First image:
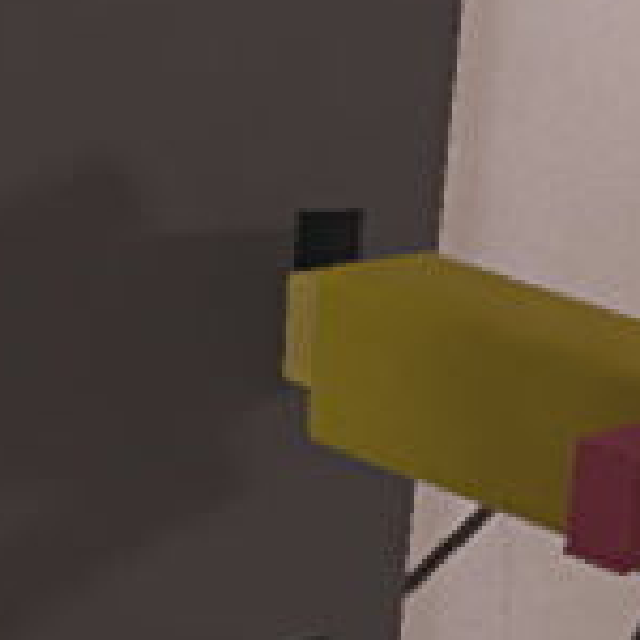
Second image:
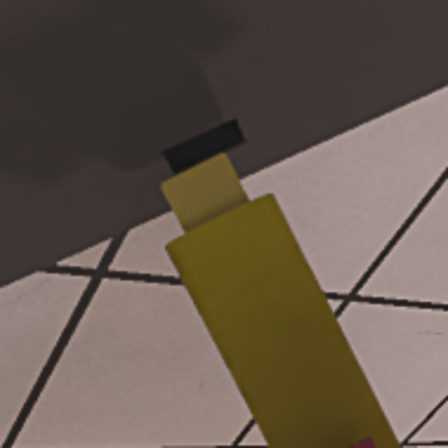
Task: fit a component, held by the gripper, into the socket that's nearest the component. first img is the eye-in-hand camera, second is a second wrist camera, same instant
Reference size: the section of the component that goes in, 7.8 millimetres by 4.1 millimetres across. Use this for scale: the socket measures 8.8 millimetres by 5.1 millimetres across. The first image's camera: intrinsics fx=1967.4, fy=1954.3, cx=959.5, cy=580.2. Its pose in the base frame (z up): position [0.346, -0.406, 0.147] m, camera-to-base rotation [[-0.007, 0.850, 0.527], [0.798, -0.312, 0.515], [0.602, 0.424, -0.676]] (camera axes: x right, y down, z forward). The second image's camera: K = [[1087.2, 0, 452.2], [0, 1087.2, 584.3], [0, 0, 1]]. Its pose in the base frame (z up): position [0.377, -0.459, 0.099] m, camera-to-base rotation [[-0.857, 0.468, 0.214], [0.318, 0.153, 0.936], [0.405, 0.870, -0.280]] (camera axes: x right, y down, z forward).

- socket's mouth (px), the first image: (327, 270)
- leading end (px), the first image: (307, 321)
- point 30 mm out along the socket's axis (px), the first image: (581, 411)
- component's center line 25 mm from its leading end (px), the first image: (585, 419)
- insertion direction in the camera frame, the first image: [-0.73, -0.40, 0.55]
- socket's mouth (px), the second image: (204, 147)
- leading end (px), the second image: (194, 173)
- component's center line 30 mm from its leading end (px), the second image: (324, 424)
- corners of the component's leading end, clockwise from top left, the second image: (159, 184), (224, 151), (229, 162), (165, 194)
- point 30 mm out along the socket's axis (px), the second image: (312, 383)
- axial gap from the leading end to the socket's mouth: 4.8 mm
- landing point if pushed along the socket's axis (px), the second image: (177, 134)
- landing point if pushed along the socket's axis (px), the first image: (270, 300)

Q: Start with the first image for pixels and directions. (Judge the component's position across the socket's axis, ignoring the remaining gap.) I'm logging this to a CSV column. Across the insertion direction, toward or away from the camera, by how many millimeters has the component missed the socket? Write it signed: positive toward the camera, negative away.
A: 2.9

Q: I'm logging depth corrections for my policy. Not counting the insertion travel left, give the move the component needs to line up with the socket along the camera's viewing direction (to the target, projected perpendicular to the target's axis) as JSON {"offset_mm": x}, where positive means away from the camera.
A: {"offset_mm": 2.9}

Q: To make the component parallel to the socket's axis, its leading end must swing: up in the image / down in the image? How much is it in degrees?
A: up, 8°

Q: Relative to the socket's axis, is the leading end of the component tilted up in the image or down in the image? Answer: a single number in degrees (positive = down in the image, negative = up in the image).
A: 8

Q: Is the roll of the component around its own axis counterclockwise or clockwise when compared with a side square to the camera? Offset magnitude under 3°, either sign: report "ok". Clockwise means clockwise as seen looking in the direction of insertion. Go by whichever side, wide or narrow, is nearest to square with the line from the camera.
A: counterclockwise

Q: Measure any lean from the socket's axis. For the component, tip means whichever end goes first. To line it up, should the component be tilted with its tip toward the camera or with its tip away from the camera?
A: Tilt it 10° with its tip away from the camera.

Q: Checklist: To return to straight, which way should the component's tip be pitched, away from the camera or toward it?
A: The tip should be pitched 10° away from the camera.

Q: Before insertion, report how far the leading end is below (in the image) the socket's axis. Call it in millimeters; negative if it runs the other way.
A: 4.0

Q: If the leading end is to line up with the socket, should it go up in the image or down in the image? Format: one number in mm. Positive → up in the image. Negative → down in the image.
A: 4.0

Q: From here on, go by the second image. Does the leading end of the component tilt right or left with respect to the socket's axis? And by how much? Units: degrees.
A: left, 3°

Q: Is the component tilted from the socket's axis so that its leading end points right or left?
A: left

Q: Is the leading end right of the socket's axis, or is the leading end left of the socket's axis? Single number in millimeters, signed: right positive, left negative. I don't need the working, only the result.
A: -2.2

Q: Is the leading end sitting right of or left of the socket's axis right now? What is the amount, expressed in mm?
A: left, 2.2 mm
